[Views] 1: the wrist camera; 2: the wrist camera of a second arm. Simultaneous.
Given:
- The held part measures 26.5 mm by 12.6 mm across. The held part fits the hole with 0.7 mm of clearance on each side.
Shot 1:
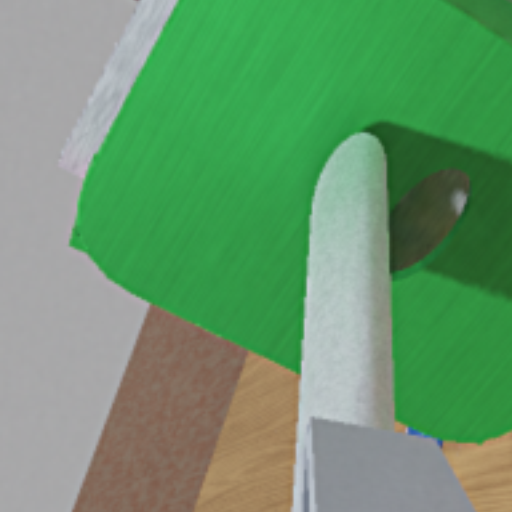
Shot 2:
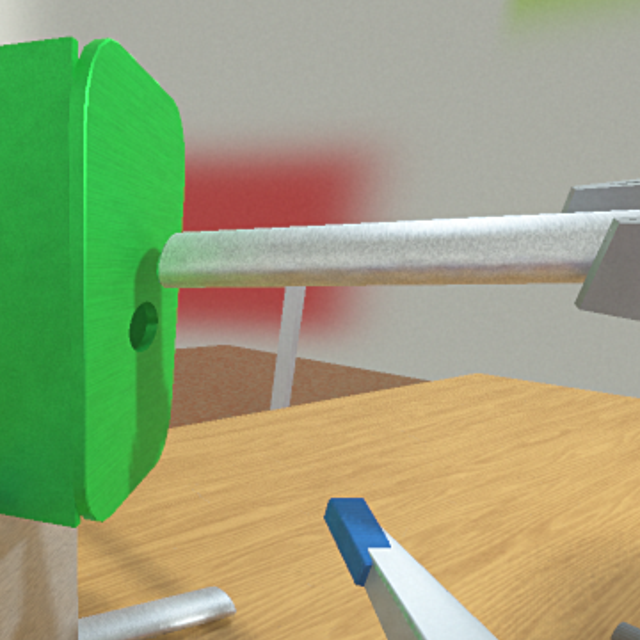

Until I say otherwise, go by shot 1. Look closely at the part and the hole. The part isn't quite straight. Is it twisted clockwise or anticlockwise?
anticlockwise
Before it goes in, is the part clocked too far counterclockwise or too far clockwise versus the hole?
counterclockwise
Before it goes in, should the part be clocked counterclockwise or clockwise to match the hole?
clockwise
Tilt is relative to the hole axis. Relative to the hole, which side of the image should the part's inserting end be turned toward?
Left
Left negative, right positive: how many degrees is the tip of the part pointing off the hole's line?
3°
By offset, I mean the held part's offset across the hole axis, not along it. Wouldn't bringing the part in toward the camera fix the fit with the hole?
No
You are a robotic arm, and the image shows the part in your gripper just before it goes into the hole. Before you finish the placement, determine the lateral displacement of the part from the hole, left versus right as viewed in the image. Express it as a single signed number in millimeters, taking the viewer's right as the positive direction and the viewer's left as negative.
-13 mm
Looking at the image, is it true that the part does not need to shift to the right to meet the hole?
No
